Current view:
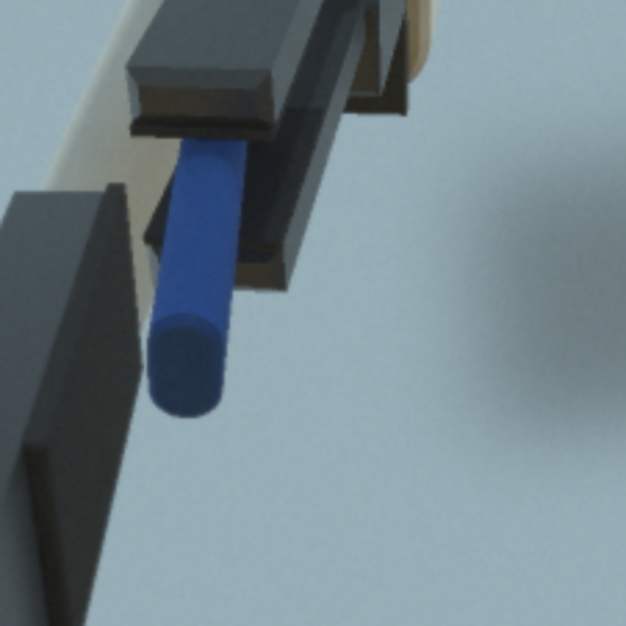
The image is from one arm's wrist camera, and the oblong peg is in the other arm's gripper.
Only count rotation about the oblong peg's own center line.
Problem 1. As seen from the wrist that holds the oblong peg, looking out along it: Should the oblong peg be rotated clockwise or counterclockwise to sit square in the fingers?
Clockwise
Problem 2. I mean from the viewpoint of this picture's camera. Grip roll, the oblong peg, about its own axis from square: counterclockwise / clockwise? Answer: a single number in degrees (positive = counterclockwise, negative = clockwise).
-5
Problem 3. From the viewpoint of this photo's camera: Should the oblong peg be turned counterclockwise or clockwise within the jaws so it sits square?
Counterclockwise
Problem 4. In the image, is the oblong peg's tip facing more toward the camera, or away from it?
Toward
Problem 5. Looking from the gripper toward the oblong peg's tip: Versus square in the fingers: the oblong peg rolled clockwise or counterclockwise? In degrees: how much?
Counterclockwise, 5 degrees
